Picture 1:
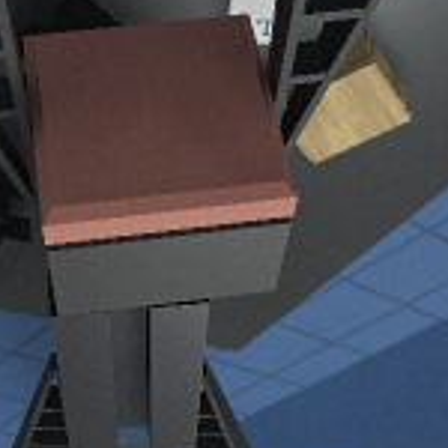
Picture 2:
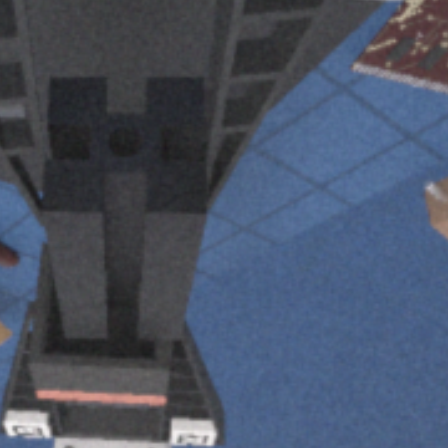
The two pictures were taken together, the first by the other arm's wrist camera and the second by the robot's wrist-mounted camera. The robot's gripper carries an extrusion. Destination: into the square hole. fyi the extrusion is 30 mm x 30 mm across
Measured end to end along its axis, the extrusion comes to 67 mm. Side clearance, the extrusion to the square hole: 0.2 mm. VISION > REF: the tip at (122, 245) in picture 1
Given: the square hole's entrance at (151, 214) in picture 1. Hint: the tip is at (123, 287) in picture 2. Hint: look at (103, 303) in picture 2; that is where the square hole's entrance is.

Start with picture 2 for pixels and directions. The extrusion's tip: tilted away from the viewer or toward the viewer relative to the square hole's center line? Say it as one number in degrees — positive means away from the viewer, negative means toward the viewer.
+4

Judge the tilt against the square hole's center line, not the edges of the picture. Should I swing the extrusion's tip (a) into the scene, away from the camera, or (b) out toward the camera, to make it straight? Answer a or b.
b

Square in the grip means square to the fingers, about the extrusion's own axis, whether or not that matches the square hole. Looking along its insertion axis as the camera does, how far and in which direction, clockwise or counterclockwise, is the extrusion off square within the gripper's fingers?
It's 8° clockwise off square in the fingers.

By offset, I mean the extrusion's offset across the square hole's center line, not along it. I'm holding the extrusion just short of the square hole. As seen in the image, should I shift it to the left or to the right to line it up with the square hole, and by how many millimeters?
To the left, 6 mm

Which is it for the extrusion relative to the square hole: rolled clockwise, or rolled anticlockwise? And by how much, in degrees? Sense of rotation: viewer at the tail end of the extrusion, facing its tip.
2° anticlockwise

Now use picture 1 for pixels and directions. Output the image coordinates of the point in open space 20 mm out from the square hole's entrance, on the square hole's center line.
(151, 270)

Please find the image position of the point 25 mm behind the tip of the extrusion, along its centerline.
(125, 315)

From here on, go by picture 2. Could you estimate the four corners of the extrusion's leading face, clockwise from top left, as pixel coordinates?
(70, 236), (178, 238), (179, 340), (65, 338)

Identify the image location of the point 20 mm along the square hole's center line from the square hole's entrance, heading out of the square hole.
(101, 268)

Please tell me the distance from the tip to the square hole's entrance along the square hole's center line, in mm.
10

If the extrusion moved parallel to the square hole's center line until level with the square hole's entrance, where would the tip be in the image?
(123, 303)

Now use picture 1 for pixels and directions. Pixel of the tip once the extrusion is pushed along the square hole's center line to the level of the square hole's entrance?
(121, 216)
